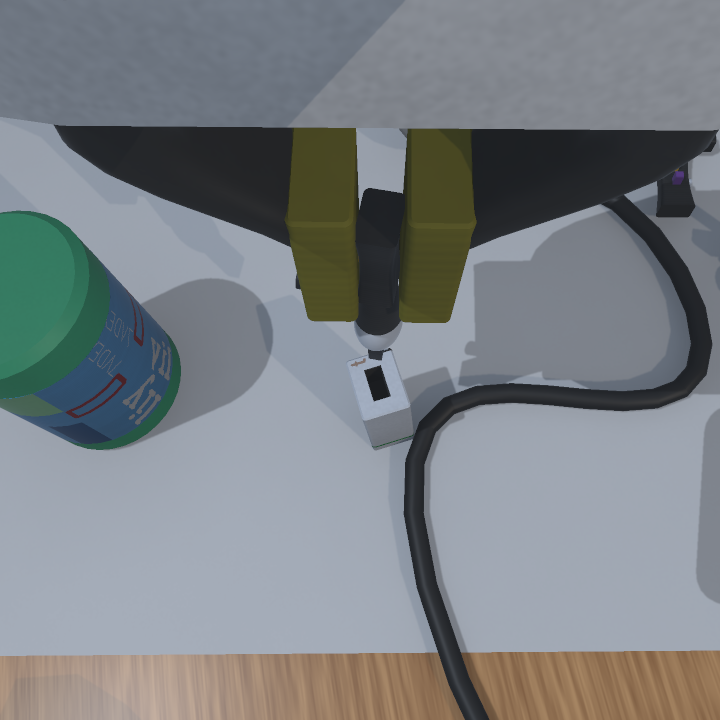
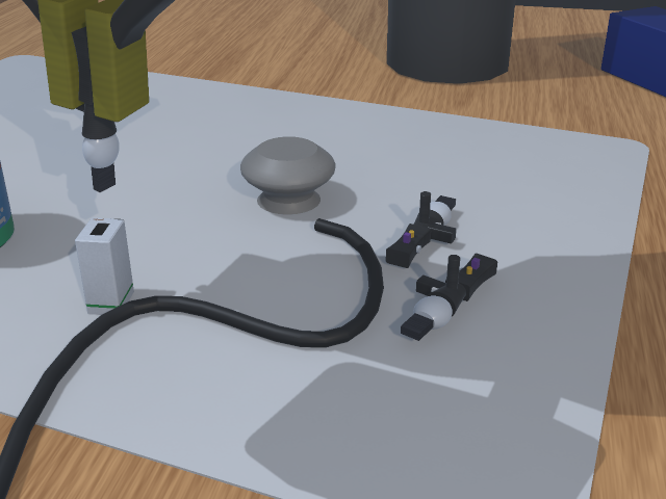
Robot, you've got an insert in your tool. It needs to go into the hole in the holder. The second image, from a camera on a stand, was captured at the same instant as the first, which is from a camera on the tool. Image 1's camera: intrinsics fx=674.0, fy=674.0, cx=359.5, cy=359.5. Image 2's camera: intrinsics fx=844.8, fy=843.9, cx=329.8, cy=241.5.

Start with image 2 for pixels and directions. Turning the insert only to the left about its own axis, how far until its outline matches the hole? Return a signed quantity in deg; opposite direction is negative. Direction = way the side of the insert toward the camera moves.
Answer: -28
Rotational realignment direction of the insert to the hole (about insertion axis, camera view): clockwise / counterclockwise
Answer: counterclockwise
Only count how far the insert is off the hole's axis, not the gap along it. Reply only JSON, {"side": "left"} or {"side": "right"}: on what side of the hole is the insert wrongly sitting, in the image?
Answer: {"side": "right"}
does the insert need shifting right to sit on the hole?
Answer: no
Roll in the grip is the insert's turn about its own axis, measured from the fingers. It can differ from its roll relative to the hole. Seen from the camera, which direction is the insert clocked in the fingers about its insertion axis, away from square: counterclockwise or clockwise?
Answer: clockwise
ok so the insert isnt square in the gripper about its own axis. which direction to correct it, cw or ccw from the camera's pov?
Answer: ccw
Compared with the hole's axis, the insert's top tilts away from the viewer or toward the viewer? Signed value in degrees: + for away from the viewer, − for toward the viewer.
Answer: -5
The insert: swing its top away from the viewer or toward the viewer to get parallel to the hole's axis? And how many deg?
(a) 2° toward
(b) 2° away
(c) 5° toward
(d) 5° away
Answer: d
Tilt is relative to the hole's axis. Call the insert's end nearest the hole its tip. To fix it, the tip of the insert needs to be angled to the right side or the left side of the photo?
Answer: It needs to be angled to the right side.
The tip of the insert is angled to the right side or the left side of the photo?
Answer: It is angled to the left side.
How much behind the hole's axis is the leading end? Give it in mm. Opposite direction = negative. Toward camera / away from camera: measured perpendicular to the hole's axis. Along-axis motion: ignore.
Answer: 2.0
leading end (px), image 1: (378, 345)
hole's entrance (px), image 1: (377, 383)
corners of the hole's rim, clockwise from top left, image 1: (364, 370), (380, 365), (390, 395), (374, 400)
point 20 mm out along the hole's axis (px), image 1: (368, 349)
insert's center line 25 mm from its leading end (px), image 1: (378, 294)
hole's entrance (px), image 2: (99, 229)
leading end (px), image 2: (104, 187)
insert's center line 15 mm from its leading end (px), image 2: (100, 144)
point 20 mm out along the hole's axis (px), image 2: (90, 171)
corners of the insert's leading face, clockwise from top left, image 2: (93, 190), (109, 181), (115, 184), (99, 193)
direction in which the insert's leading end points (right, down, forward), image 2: [-0.07, 0.83, 0.55]
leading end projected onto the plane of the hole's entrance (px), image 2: (110, 224)
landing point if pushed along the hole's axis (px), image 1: (382, 367)
